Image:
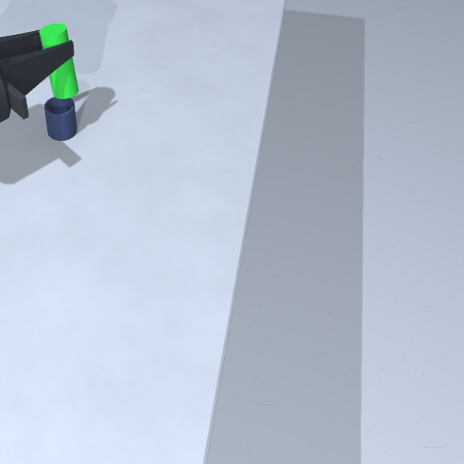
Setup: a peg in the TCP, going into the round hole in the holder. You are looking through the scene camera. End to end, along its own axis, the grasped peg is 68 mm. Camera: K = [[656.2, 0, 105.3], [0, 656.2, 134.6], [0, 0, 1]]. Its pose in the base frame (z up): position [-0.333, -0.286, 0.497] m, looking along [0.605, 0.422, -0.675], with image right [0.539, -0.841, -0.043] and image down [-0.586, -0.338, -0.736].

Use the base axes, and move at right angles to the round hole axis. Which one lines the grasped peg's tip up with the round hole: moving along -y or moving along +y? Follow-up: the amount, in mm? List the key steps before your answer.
Move right ≈ -7.9 mm, along [0.64, -0.77, 0.00]
Move to the far side ≈ -0.6 mm, along [0.77, 0.64, 0.00]
y: -7.9 × -0.77 + -0.6 × 0.64 = 5.7 mm
Answer: +y, 5.7 mm
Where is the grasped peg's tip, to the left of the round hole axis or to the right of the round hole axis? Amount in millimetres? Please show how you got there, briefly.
Leading end at [65, 91], round hole at [59, 105]
Gap along the axis ≈ 15.3 mm
Pushed straight in, it lands at [67, 103]
Its miss has a component of 7.9 px right
Scale that way ≈ 1.0 px/mm
Offset = 7.9 / 1.0 = 7.9 mm
Answer: Right, 7.9 mm
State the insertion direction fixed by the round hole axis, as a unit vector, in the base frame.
[0.00, 0.00, -1.00]
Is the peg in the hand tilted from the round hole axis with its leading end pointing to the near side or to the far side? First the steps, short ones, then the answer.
Leading end at [65, 91]
50 mm back along its center line: [56, 46]
If it were straight, that would be at [61, 50]
The difference has a component of 4.3 px to the far side
At about 0.61 px/mm, that's 4.3 / 0.61 = 7.0 mm
Its top leans asin(7.0 / 50) = 8° that way, so its leading end points to the near side
Answer: Near side
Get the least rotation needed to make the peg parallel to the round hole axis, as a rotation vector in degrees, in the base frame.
[9, -3, 0]
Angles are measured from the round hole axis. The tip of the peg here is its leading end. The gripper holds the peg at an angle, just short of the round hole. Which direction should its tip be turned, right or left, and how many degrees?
Left, 5 degrees
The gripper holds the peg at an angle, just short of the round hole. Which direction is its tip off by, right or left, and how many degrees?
Right, 5 degrees
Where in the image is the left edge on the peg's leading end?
[53, 94]
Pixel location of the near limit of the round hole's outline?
[60, 113]
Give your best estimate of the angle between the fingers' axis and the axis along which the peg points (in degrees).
90 degrees
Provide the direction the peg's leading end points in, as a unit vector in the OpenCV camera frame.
[0.14, 0.81, 0.57]
